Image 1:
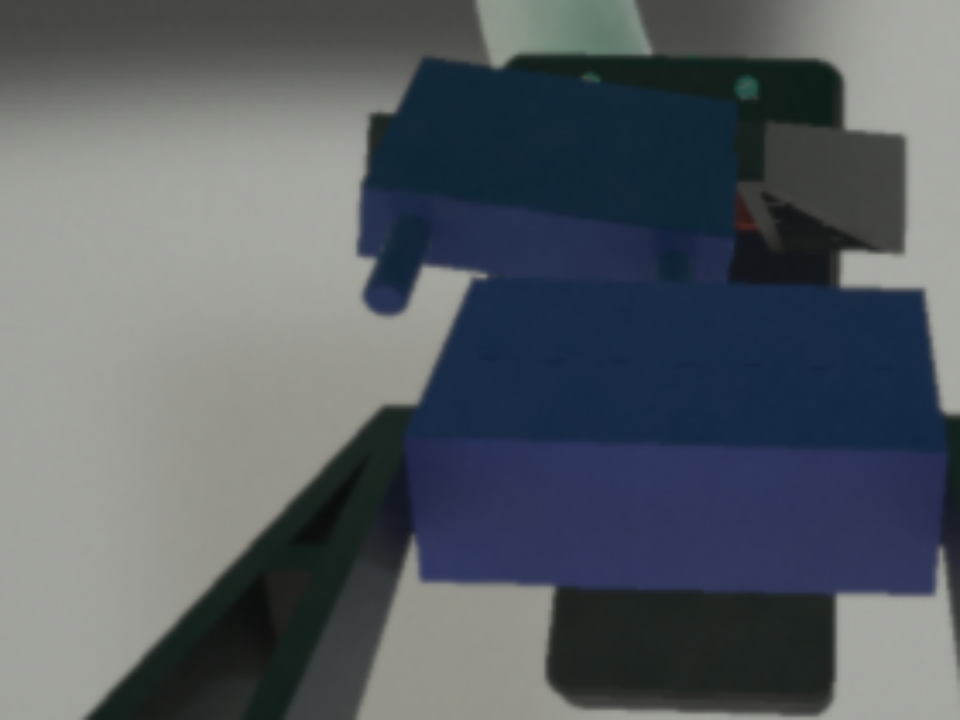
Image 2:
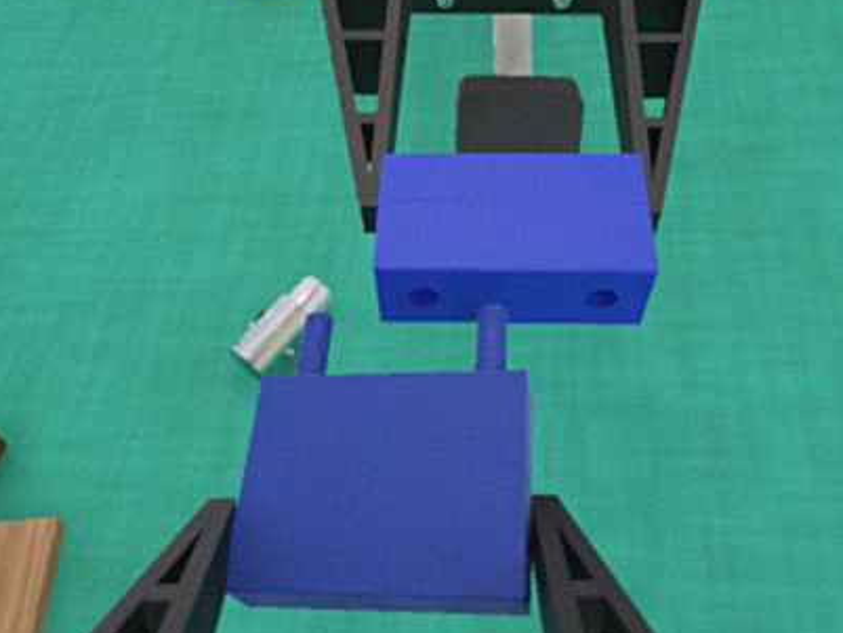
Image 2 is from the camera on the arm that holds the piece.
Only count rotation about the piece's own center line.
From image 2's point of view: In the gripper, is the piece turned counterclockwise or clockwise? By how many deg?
Counterclockwise, 10°
